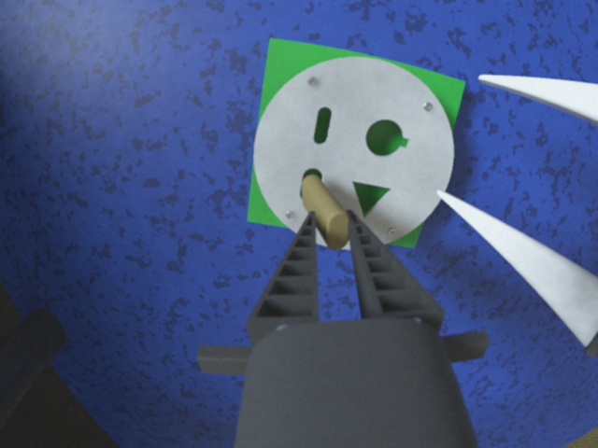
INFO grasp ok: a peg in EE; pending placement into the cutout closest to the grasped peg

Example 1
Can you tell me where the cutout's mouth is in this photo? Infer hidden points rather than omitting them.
[311, 186]
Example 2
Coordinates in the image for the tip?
[311, 191]
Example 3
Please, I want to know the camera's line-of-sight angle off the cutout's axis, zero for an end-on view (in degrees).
21
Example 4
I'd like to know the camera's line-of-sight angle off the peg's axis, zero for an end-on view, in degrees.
30
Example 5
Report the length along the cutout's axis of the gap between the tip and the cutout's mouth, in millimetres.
9.6
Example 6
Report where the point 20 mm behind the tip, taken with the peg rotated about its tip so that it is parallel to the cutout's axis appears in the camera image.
[310, 205]
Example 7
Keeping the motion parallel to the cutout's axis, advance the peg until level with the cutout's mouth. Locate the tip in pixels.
[311, 186]
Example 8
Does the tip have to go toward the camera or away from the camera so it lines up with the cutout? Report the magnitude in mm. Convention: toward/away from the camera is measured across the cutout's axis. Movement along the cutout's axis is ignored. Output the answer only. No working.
0.0 mm
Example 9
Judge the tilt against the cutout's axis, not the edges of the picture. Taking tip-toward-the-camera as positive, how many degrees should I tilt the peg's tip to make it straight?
-3 degrees
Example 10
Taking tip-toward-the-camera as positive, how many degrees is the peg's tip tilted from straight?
3 degrees
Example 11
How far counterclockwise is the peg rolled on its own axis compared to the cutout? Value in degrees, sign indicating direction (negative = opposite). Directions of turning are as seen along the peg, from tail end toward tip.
12
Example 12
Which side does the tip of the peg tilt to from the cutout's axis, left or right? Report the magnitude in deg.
18 degrees left
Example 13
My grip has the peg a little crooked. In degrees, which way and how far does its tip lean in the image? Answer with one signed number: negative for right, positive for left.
18°
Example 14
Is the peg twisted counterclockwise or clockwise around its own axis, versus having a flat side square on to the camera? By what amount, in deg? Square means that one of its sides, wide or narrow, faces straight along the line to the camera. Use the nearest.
29 degrees clockwise
